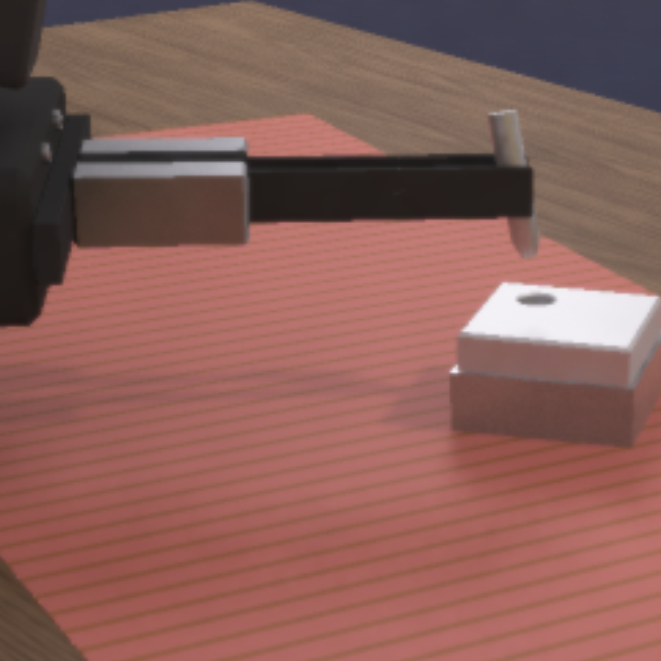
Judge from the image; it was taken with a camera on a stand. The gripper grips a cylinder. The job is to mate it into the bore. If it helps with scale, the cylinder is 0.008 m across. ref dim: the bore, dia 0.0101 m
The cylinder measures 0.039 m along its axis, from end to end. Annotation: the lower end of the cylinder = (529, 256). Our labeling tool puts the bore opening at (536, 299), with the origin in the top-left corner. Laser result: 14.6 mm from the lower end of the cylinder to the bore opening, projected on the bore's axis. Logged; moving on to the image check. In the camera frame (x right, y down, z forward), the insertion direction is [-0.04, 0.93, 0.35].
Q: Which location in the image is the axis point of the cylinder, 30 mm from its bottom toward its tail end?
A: (508, 146)

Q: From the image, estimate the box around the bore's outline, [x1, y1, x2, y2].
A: [518, 293, 554, 305]

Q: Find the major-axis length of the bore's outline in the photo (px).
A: 37 px

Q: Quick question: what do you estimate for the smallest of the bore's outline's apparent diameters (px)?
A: 12 px

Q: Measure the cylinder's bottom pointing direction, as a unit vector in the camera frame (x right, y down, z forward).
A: [0.17, 0.97, 0.20]

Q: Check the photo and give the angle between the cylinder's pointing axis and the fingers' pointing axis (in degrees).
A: 80.1 degrees

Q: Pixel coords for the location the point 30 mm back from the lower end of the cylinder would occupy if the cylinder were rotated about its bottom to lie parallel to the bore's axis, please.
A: (530, 147)

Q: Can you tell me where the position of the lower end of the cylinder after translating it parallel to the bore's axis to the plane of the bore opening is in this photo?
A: (528, 308)

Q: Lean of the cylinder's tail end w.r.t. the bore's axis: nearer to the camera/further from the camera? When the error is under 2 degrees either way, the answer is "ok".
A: Further

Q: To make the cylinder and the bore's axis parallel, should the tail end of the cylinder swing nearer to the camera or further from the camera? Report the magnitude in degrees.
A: Nearer, 10.0 degrees

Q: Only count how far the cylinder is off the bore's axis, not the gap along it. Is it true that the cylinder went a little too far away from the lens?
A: No

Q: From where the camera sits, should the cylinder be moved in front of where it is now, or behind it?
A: behind

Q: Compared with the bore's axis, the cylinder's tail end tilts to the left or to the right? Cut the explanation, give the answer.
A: Left

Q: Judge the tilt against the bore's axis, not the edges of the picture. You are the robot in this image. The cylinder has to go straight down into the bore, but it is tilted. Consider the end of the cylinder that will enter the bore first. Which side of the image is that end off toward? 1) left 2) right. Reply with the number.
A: 2

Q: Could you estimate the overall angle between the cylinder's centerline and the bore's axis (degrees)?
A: 15.0 degrees
